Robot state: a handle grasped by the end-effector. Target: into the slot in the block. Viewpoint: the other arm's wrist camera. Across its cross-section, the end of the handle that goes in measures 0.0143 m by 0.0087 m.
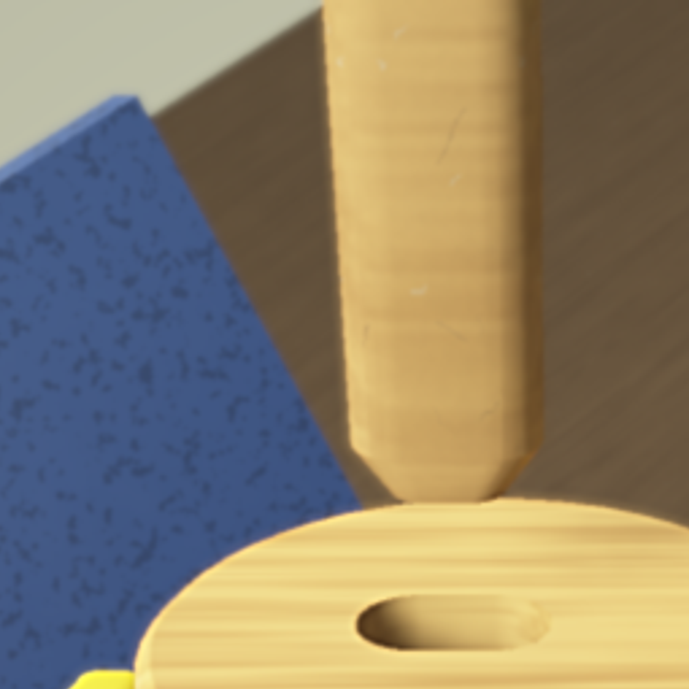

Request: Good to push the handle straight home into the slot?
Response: Yes. It's lined up and straight, so push it straight in.
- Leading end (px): (449, 490)
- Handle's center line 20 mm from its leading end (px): (439, 221)
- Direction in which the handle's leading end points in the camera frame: [0.00, 0.86, 0.51]
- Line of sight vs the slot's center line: 63.0 deg
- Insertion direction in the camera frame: [0.00, 0.86, 0.51]
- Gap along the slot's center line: 11 mm
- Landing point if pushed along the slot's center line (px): (453, 622)
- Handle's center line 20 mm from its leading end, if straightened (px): (439, 221)
